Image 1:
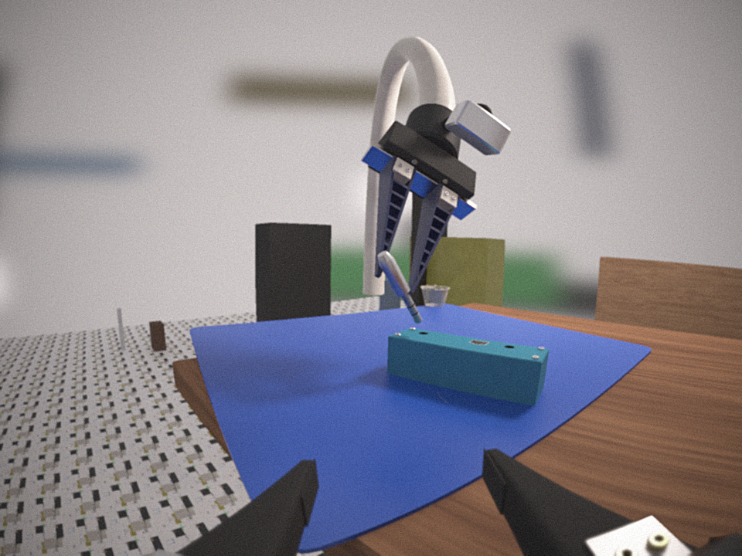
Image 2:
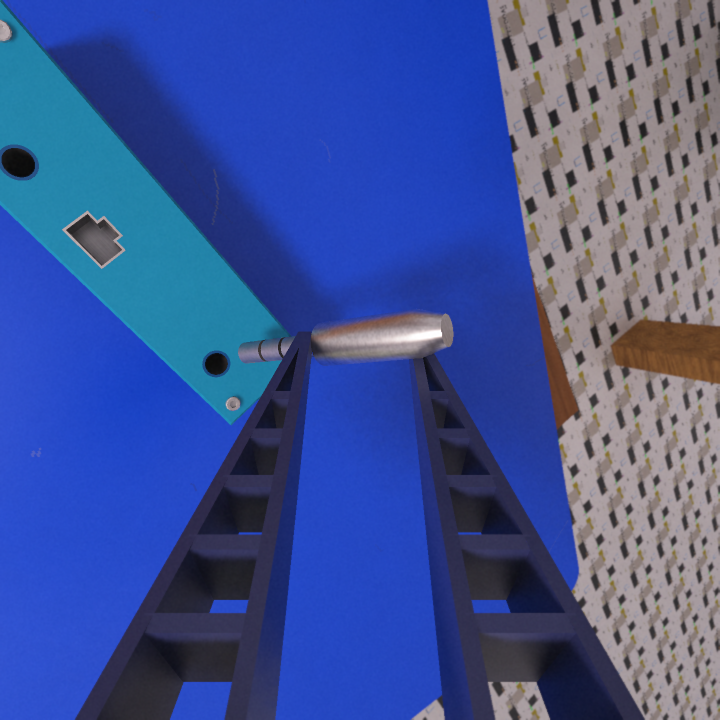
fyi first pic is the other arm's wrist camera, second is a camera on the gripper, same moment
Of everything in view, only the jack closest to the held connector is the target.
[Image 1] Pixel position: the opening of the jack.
[423, 333]
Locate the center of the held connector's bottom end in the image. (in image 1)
[419, 321]
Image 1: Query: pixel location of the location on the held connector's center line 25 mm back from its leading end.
[405, 297]
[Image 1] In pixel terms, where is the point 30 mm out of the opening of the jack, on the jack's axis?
[425, 296]
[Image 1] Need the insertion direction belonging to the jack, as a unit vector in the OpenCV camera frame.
[-0.02, 0.99, 0.10]
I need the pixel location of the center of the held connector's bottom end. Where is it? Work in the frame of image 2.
[243, 353]
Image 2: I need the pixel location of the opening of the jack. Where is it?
[216, 363]
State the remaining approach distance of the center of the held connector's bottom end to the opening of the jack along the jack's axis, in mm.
11.2 mm
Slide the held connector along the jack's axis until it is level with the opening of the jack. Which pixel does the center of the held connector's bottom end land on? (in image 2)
[236, 348]
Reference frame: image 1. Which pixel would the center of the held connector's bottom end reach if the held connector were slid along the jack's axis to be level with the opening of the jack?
[418, 335]
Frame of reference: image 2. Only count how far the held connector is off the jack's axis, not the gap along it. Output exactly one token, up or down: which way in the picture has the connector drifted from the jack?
up
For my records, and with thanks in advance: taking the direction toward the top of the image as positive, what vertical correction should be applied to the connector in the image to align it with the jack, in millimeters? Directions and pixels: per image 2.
-4.7 mm
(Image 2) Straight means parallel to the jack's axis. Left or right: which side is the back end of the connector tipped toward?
Right
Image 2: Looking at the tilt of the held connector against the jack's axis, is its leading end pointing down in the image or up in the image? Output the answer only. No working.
down
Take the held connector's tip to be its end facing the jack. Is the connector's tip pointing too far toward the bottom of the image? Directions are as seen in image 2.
Yes
